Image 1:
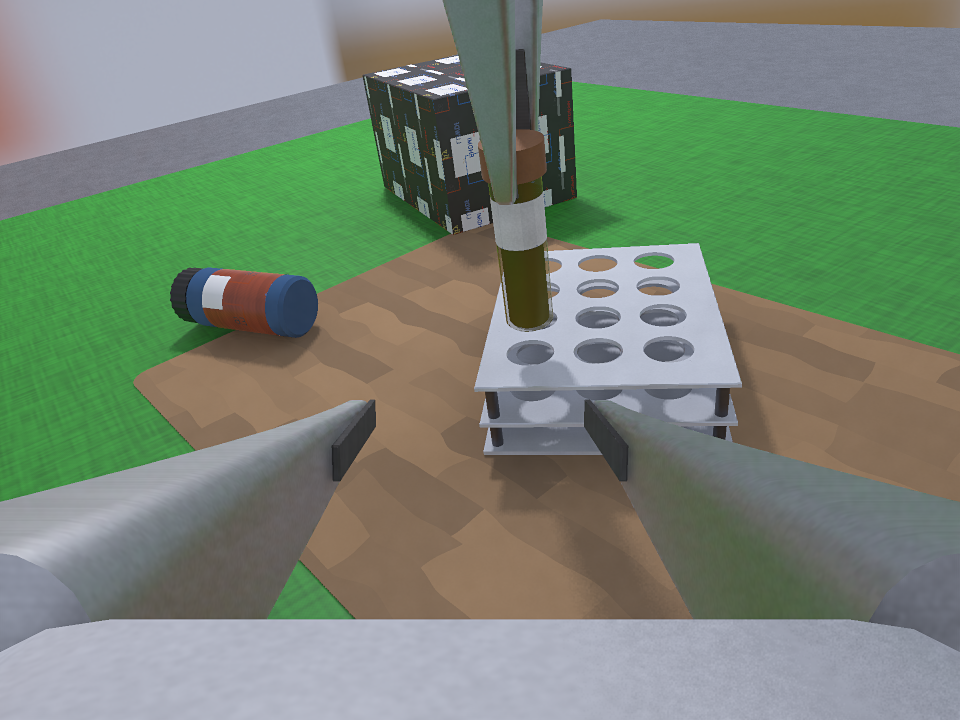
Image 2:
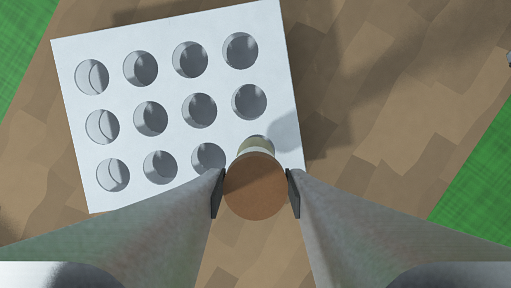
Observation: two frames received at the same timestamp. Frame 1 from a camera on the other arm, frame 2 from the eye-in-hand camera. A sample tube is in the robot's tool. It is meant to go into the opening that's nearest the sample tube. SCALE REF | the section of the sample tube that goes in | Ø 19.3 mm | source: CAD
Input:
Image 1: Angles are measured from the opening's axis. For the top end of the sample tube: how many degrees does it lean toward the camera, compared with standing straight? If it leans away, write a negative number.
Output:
+3°
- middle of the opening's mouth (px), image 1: [530, 352]
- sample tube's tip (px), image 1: [529, 319]
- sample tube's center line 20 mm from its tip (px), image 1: [525, 277]
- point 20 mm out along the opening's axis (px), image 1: [526, 310]
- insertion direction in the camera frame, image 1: [0.12, 0.84, 0.53]
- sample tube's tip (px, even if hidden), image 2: [255, 155]
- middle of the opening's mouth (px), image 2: [257, 152]
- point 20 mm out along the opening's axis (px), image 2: [255, 158]
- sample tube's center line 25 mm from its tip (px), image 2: [255, 163]
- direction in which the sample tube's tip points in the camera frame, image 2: [0.00, -0.13, 0.99]
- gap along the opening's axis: 15.7 mm
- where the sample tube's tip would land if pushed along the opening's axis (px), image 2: [257, 150]
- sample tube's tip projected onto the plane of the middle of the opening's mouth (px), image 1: [532, 352]
